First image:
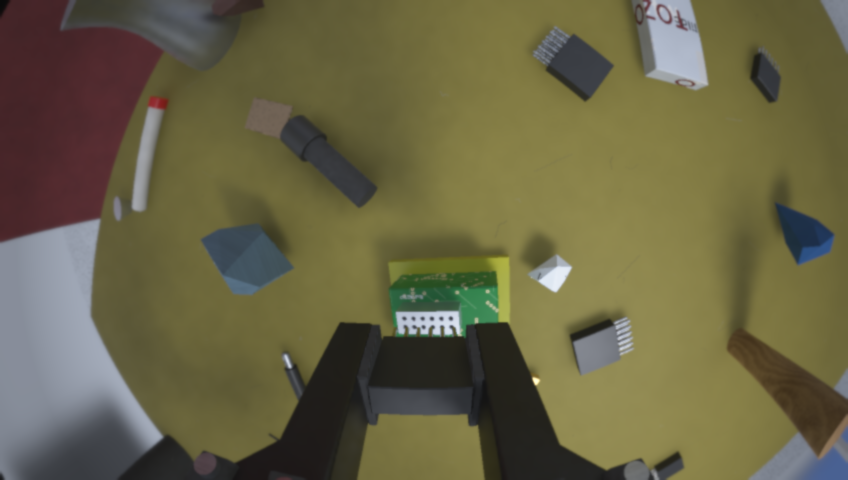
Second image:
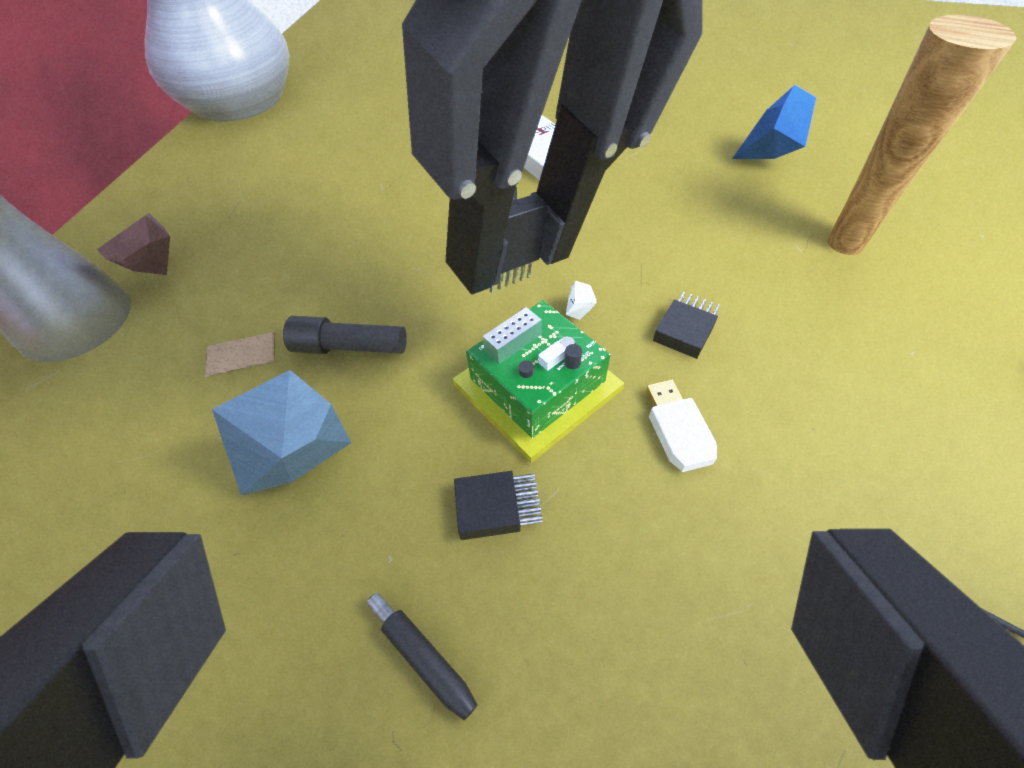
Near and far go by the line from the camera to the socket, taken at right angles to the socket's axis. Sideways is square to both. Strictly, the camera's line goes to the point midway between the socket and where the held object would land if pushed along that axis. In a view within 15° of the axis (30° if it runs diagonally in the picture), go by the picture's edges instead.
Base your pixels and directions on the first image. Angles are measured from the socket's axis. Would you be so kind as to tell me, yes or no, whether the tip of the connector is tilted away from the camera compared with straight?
Yes
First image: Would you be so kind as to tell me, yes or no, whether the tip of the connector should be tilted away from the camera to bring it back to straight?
No
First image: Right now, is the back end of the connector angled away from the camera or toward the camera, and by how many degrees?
Toward the camera, 4 degrees
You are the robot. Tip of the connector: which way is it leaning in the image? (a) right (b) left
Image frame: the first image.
b
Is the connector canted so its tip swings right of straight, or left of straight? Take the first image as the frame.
Left
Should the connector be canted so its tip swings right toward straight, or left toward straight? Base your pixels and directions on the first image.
Right
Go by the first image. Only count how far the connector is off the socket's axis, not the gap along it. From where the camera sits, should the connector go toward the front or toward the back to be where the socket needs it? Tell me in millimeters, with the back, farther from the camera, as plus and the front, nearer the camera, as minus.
+7 mm
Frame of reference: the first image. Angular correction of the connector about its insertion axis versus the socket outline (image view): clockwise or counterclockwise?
counterclockwise
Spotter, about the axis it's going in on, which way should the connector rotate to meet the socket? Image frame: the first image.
Counterclockwise
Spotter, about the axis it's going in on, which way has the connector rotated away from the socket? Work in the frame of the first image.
Clockwise
